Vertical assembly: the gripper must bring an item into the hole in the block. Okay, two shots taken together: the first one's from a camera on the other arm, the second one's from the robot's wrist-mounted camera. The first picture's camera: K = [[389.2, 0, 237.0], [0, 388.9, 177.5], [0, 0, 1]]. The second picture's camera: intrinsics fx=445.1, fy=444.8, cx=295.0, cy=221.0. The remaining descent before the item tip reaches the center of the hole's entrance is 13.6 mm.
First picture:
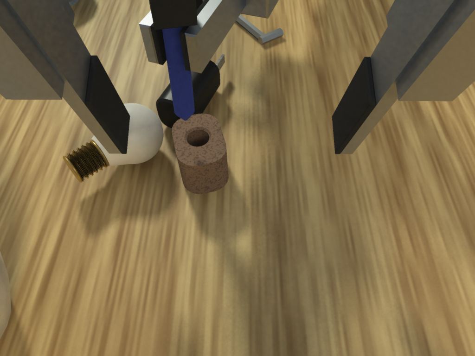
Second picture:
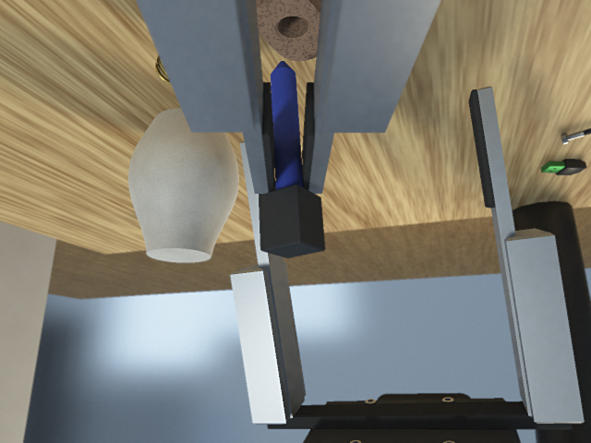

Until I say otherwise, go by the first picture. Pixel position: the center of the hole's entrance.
(197, 136)
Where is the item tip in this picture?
(185, 119)
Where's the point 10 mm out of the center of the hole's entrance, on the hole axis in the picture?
(195, 122)
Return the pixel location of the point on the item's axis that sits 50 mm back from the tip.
(174, 28)
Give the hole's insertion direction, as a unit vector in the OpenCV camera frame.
[0.03, 0.60, 0.80]
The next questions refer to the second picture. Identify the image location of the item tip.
(282, 62)
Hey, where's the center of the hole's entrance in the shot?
(292, 29)
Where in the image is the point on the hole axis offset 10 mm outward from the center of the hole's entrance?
(292, 51)
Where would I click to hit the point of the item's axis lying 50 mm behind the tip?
(289, 182)
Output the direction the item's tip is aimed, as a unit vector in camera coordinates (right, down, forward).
[-0.06, -0.95, 0.31]
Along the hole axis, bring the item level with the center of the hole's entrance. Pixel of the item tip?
(282, 33)
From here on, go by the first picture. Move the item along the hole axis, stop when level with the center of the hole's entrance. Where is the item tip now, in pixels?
(188, 137)
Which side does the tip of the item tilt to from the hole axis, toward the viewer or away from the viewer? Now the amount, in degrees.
Away, 2°
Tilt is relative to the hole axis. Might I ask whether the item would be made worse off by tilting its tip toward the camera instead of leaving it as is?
No
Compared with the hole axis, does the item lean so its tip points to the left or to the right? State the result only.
Left
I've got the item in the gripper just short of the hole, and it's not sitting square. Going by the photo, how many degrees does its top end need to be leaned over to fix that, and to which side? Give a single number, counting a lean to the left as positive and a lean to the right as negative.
3°
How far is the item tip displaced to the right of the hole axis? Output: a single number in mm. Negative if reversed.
-4.6
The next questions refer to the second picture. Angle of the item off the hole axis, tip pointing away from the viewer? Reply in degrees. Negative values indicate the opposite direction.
0
